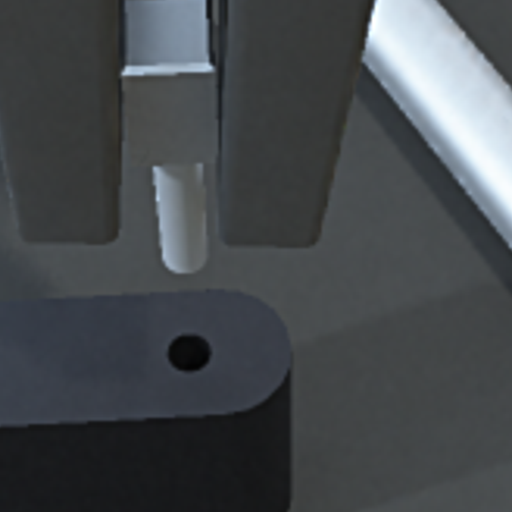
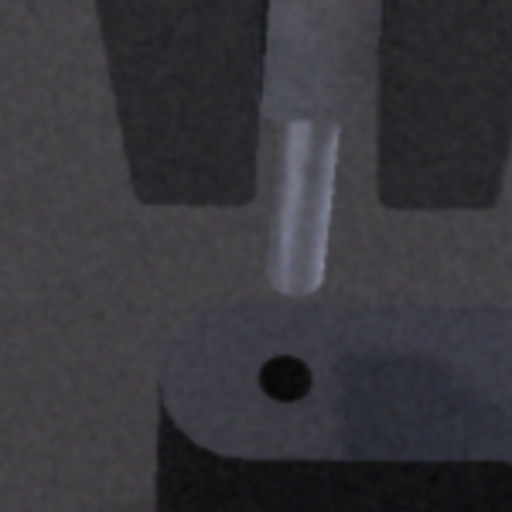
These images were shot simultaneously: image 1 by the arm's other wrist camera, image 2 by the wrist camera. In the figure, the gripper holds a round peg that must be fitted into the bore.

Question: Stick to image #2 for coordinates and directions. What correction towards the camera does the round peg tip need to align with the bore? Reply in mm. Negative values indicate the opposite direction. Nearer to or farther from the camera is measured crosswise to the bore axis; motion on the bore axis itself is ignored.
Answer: -1

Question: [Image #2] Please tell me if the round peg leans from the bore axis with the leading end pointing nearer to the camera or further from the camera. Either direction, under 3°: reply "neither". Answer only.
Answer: Nearer
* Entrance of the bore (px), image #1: (189, 352)
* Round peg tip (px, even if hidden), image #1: (185, 256)
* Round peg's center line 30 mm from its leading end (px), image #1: (170, 78)
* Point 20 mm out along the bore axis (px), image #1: (179, 242)
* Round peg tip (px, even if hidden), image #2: (294, 277)
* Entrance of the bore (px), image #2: (285, 378)
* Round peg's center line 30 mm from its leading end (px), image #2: (320, 7)
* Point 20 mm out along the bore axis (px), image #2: (301, 244)
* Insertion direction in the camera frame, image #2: [-0.07, 0.62, 0.78]
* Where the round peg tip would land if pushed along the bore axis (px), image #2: (281, 386)
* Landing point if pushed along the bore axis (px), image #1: (192, 346)
